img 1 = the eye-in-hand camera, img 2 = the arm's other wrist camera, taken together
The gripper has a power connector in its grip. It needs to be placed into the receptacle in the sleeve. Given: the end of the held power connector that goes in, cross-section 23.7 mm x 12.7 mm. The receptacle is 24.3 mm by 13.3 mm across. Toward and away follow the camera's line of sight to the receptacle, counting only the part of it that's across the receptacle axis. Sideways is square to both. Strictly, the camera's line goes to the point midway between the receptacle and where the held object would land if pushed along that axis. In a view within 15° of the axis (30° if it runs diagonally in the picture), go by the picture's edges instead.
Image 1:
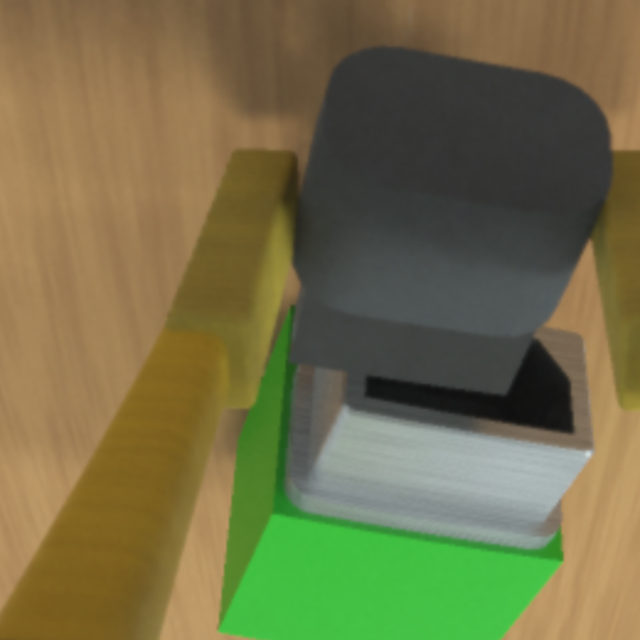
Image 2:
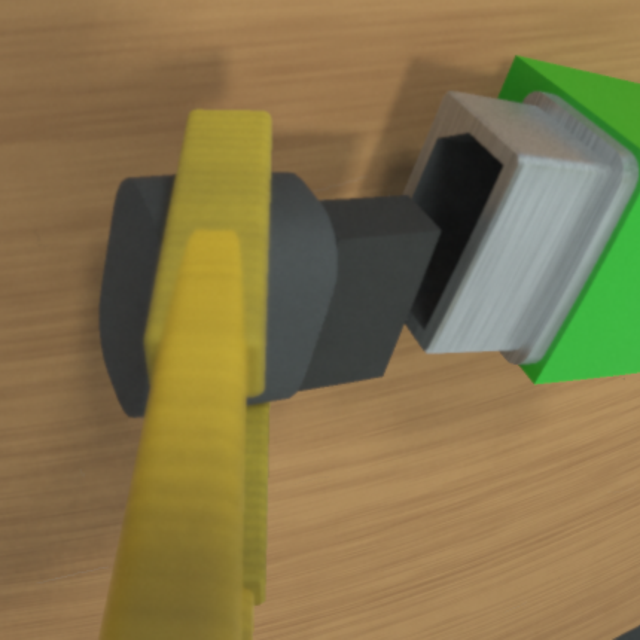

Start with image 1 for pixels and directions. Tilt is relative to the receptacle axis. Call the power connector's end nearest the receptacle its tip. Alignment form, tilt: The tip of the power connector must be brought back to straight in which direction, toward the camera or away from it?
The tip must be brought back 6.5° toward the camera.

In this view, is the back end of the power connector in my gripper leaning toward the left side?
Yes

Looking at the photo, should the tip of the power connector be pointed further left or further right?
It should be pointed further left.

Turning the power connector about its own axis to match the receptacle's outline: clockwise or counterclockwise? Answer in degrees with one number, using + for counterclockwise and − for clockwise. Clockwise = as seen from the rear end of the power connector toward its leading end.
1.0
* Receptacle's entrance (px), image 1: (470, 370)
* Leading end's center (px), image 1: (400, 333)
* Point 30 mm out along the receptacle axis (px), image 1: (569, 193)
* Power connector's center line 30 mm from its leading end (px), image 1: (460, 157)
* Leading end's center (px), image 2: (387, 277)
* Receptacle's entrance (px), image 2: (437, 222)
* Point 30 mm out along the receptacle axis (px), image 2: (213, 202)
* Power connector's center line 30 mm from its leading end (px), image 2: (163, 298)
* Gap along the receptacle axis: 3.2 mm
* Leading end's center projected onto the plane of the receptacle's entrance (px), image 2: (407, 277)
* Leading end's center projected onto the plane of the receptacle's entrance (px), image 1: (392, 350)

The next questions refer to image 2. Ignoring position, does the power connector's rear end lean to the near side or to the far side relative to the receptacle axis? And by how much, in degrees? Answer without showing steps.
Near side, 0.6°

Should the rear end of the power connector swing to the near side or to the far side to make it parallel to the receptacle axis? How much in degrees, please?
Far side, 0.6°
